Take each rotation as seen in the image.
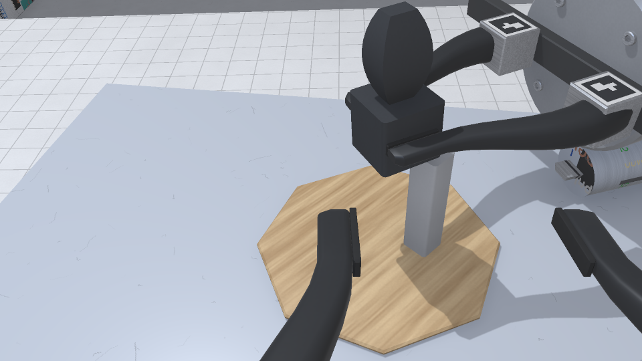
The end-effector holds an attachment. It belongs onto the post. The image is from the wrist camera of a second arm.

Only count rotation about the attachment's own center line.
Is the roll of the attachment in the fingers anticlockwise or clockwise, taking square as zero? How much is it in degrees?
3 degrees anticlockwise

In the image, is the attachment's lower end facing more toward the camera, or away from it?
Away
